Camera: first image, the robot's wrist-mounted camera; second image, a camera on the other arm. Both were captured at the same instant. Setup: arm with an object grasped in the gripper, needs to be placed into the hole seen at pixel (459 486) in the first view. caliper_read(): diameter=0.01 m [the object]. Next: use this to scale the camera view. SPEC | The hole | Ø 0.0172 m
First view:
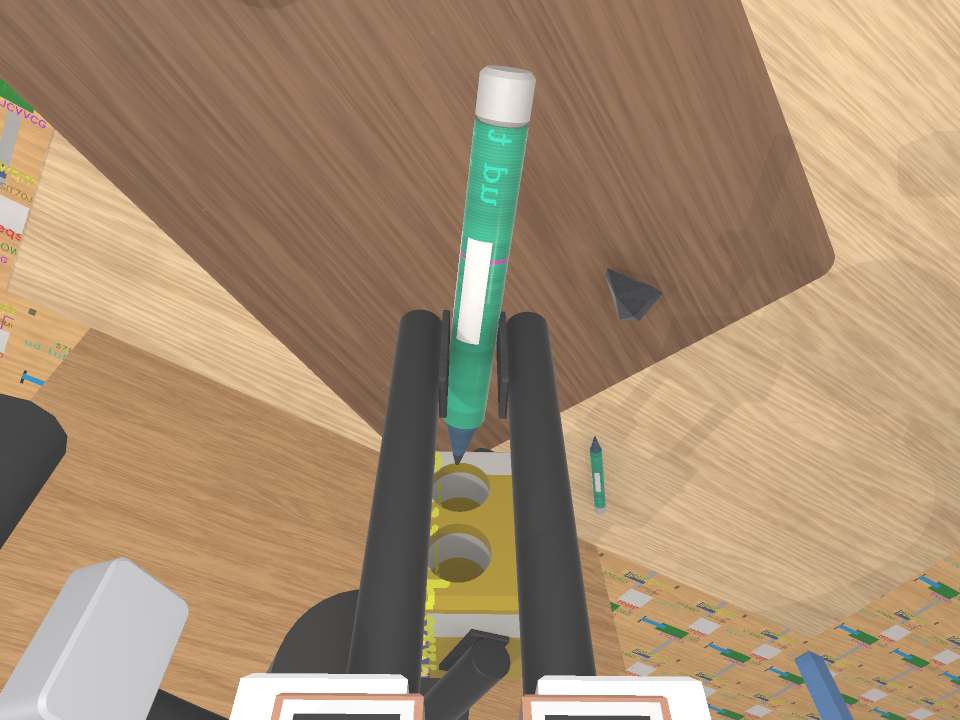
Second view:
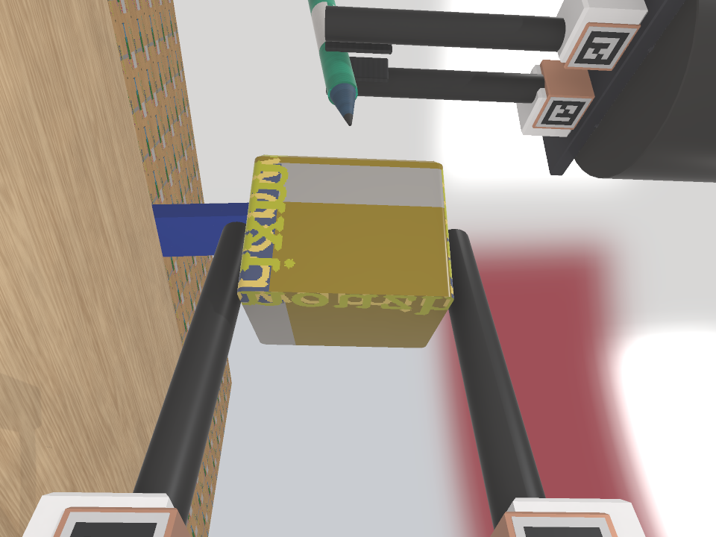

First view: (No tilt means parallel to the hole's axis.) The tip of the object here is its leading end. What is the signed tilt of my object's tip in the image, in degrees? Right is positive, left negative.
-5°

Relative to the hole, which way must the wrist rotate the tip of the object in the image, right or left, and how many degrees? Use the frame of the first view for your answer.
Right, 5 degrees

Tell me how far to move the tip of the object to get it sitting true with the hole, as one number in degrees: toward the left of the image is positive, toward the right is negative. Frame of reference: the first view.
-5°

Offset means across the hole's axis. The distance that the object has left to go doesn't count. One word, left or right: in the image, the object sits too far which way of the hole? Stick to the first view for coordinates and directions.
left

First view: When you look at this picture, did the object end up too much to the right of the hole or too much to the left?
left

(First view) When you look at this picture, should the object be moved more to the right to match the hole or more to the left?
right

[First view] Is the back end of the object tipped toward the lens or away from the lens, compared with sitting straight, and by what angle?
Away from the lens, 10°

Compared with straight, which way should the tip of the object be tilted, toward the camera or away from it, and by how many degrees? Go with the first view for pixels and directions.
Away from the camera, 10°

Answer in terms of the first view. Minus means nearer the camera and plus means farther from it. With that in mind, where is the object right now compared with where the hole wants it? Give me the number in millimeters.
-10 mm

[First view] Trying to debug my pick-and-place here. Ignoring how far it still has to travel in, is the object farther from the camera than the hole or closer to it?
Closer

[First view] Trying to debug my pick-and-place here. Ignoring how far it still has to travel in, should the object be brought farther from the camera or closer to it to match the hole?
Farther
